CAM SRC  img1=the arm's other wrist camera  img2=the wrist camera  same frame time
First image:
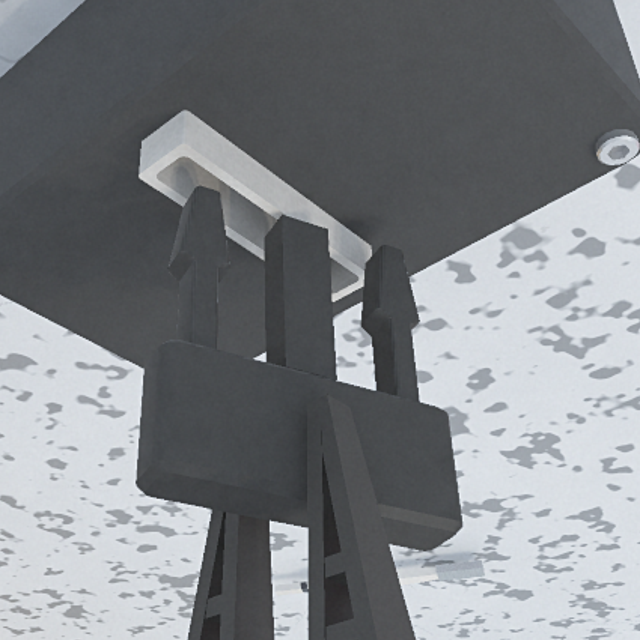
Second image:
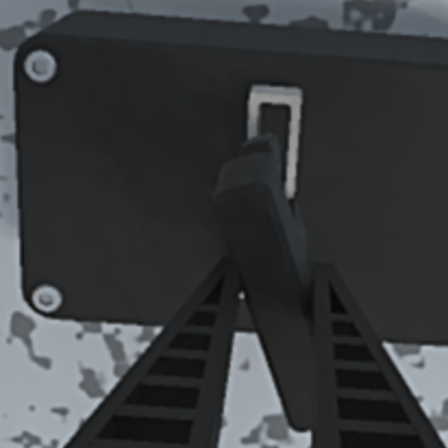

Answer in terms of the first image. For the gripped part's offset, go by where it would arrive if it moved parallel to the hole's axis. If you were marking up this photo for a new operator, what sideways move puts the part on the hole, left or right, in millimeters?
Left, 4.4 mm
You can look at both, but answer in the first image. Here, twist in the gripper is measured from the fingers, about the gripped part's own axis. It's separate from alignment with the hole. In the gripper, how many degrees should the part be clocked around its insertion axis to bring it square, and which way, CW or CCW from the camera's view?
21° CW
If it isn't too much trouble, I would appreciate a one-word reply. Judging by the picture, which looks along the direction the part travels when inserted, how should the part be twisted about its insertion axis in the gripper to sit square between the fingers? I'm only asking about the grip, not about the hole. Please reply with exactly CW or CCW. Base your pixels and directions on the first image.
CW
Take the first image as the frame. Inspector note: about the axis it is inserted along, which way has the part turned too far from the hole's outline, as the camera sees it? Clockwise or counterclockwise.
counterclockwise
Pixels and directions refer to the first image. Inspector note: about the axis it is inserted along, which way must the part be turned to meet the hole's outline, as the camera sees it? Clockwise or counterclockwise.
clockwise
